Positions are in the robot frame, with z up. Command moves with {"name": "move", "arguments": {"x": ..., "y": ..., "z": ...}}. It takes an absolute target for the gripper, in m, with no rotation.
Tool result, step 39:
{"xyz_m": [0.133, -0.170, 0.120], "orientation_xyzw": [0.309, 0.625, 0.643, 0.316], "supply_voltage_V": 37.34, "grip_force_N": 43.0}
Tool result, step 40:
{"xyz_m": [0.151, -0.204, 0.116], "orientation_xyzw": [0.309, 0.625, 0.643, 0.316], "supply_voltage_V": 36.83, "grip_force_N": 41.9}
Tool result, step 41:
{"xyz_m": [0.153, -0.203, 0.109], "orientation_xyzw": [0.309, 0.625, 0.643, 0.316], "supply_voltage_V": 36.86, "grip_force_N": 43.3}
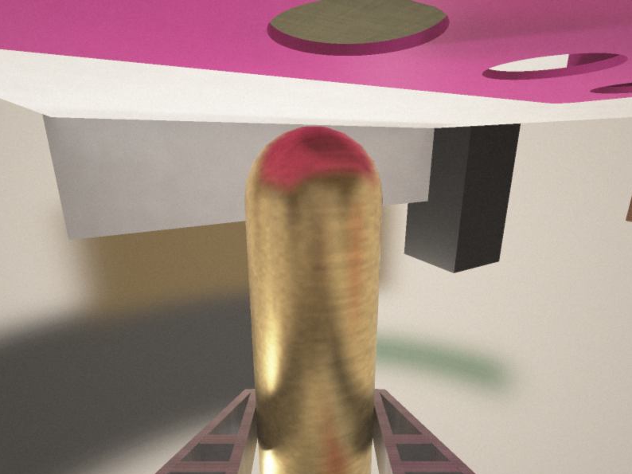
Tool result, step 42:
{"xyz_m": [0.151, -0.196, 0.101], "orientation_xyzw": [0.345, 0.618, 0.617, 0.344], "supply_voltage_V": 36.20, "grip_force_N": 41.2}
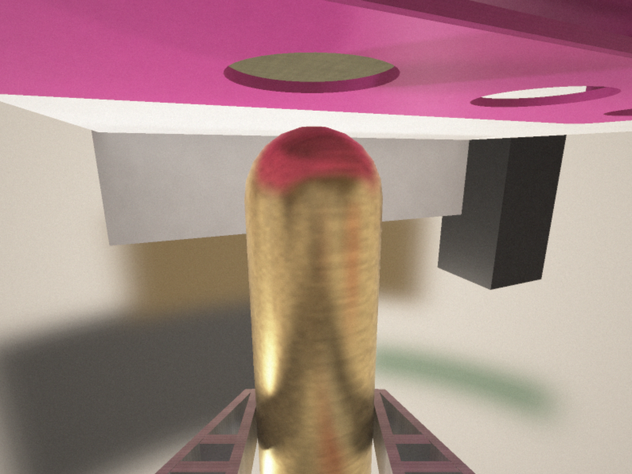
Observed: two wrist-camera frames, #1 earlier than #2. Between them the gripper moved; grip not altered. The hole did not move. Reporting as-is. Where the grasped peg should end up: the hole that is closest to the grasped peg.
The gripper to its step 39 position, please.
{"name": "move", "arguments": {"x": 0.133, "y": -0.170, "z": 0.120}}
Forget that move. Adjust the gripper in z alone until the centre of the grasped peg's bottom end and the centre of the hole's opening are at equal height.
{"name": "move", "arguments": {"x": 0.151, "y": -0.196, "z": 0.093}}
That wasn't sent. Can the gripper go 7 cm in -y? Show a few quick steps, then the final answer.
Now at [0.151, -0.196, 0.101]
Move by [0.000, -0.070, 0.000]
x: 0.151 + 0.000 = 0.151
y: -0.196 - 0.070 = -0.266
z: 0.101 + 0.000 = 0.101
So: {"name": "move", "arguments": {"x": 0.151, "y": -0.266, "z": 0.101}}
